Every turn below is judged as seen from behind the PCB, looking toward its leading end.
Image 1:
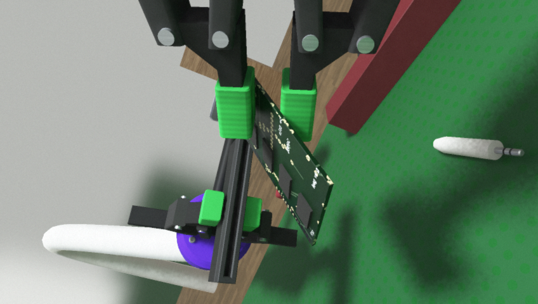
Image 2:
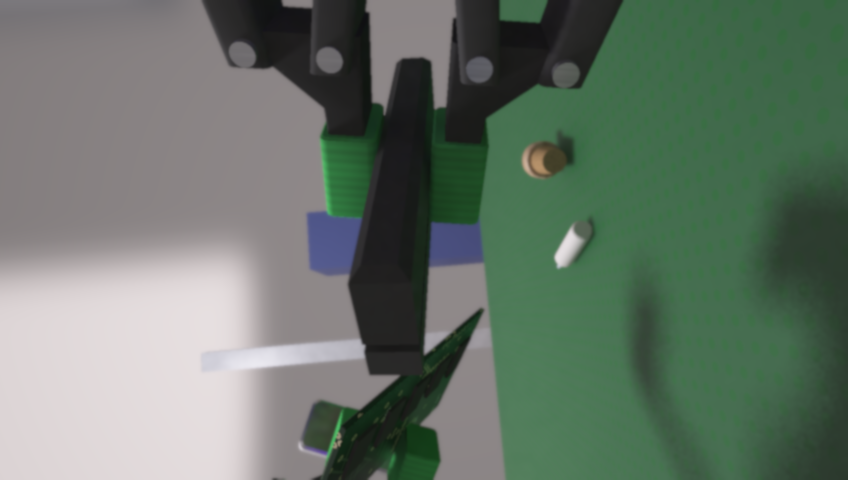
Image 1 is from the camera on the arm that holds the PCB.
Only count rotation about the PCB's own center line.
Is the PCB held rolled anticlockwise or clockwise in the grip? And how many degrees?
Anticlockwise, 31.1°
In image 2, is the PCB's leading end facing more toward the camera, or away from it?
Toward
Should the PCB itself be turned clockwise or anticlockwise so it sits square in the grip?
Clockwise
